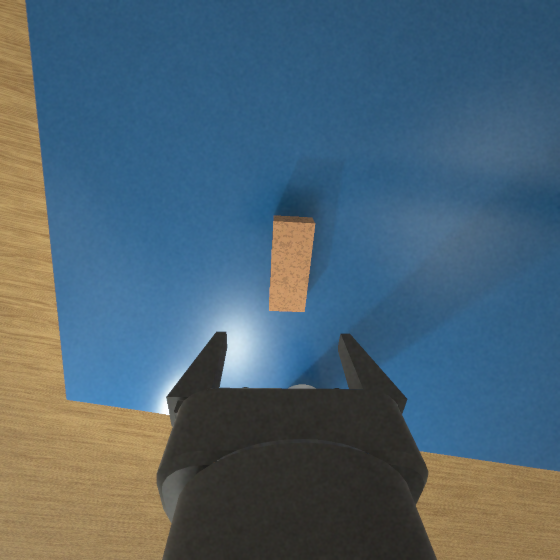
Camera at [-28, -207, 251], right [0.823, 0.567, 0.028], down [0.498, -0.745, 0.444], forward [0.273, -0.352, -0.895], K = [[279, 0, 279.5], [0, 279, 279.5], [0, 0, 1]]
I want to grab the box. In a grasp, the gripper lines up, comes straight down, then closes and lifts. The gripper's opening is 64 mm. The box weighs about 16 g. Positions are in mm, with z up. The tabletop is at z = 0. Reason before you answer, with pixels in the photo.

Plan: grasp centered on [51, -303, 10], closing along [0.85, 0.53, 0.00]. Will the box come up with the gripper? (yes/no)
Open fingertips: [250, 282] and [316, 283]
Their height above the table: 10 mm
Way in: clear.
The fingers overlap it by 11 mm from their tips.
Width at the pads: 35 mm
Once gripped, the pads press on it head-on.
Weight: about 16 g
Center of mass: [289, 265], 18 mm horizontally from the middle of where it's gripped
The pads can hold that.
Answer: yes
